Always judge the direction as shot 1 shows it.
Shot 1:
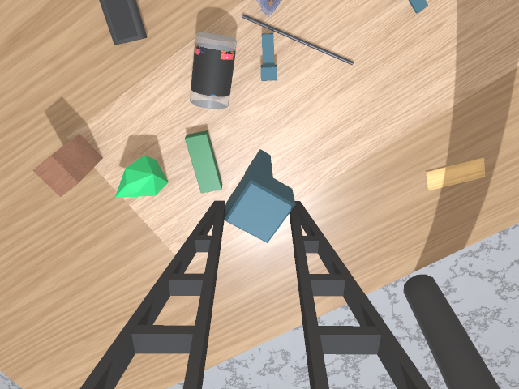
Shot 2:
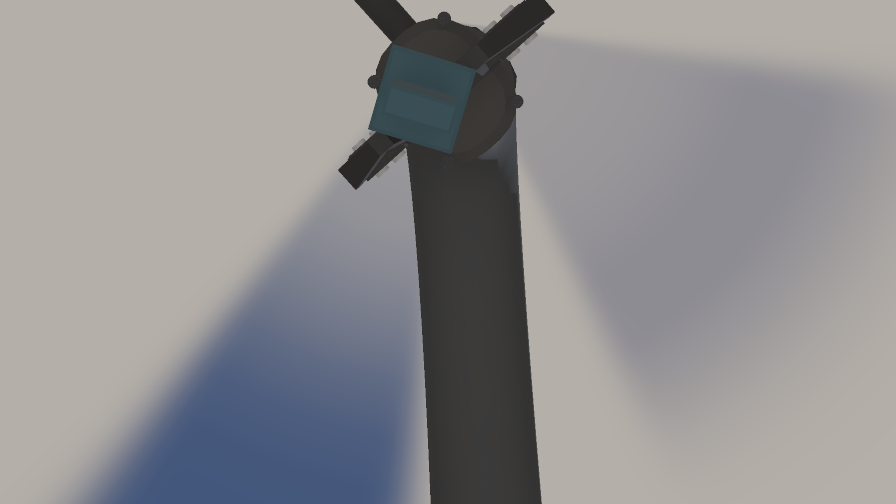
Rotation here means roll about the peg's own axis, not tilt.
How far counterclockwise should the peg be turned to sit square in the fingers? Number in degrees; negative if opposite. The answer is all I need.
32

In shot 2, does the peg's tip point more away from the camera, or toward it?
Toward
